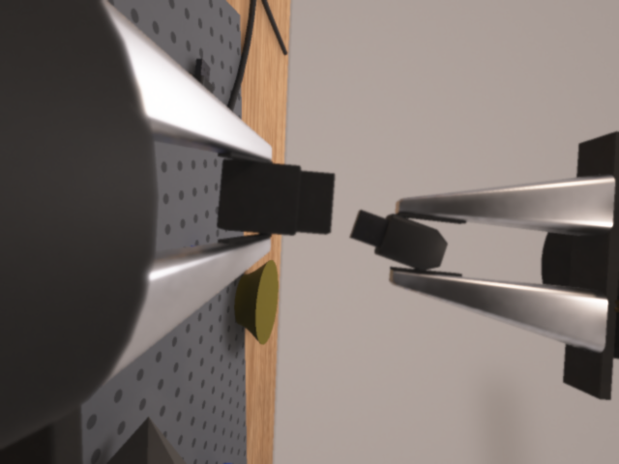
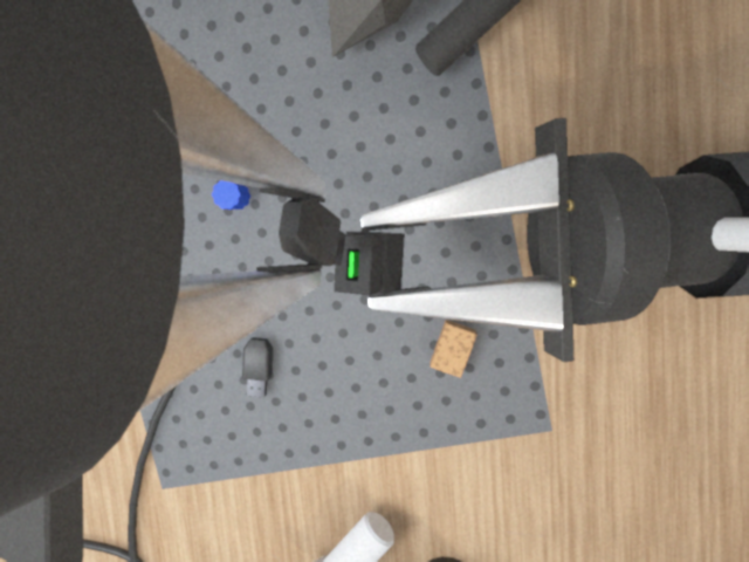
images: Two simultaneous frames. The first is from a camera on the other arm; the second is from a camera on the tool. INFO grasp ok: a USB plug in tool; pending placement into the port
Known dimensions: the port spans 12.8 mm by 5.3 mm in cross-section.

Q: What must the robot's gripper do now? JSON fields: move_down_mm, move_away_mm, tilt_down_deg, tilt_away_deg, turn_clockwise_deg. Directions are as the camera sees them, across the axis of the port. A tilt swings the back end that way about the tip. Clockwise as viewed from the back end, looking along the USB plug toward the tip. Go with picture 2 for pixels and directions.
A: {"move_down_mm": 6.5, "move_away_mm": -0.8, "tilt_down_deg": 15, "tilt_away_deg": 2, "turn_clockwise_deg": 0}
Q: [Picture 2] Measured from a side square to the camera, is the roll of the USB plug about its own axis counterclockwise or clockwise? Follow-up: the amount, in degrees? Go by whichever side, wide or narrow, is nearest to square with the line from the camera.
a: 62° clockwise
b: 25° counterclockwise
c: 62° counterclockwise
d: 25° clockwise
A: b
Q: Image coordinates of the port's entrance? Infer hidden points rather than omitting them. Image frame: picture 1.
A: x=331, y=205
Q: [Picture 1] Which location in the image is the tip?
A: x=354, y=223
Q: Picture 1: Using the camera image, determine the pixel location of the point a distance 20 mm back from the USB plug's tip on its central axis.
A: x=401, y=240
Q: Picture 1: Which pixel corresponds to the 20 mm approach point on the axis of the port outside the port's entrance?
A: x=380, y=209
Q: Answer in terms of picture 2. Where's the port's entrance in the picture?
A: x=352, y=265
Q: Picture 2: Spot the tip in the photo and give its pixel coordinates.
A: x=338, y=249
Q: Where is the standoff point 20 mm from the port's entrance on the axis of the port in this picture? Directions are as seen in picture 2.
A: x=331, y=268
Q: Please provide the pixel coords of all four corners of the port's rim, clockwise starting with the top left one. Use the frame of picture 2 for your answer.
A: x=347, y=248, x=359, y=249, x=358, y=281, x=345, y=280
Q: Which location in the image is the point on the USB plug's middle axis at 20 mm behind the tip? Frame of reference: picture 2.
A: x=315, y=235
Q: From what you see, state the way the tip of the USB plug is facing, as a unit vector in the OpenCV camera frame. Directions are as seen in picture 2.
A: [0.30, 0.17, 0.94]
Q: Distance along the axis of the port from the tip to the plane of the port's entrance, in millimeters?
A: 10.3 mm
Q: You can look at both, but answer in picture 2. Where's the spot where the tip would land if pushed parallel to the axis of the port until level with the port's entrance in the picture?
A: x=348, y=248
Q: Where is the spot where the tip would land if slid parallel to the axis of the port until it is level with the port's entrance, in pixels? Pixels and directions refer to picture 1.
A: x=329, y=221
